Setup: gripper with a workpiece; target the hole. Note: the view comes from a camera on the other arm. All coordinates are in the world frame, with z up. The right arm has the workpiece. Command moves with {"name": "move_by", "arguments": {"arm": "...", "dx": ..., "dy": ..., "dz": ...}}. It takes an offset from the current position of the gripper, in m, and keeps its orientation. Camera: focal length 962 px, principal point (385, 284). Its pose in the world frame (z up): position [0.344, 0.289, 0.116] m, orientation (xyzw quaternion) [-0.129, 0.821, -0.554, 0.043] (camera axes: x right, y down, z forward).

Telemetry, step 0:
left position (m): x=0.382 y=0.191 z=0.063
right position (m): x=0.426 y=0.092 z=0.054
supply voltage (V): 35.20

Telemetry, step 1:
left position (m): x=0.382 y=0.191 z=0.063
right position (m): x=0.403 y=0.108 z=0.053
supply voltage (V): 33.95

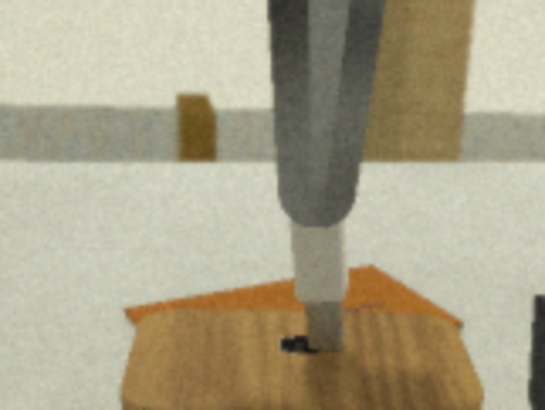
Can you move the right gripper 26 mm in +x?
{"name": "move_by", "arguments": {"arm": "right", "dx": 0.026, "dy": 0.000, "dz": 0.000}}
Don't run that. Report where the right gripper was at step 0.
x=0.426 y=0.092 z=0.054
